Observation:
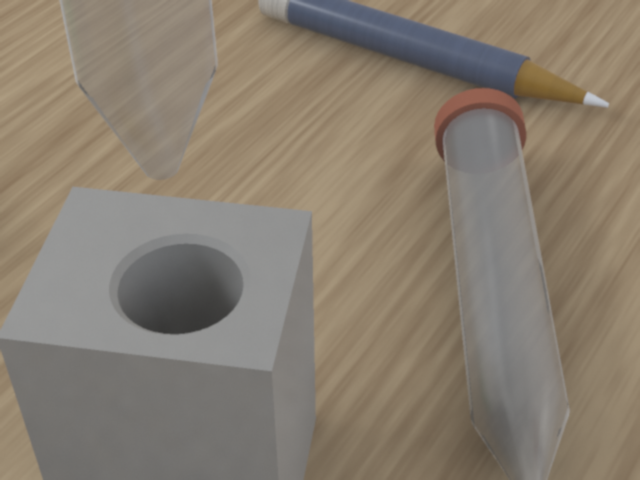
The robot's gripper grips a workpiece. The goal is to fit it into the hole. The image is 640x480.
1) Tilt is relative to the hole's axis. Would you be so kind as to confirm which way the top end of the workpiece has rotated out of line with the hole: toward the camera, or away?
Away
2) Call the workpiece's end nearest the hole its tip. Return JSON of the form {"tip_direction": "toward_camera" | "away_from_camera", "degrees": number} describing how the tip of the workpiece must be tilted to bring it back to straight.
{"tip_direction": "away_from_camera", "degrees": 4}
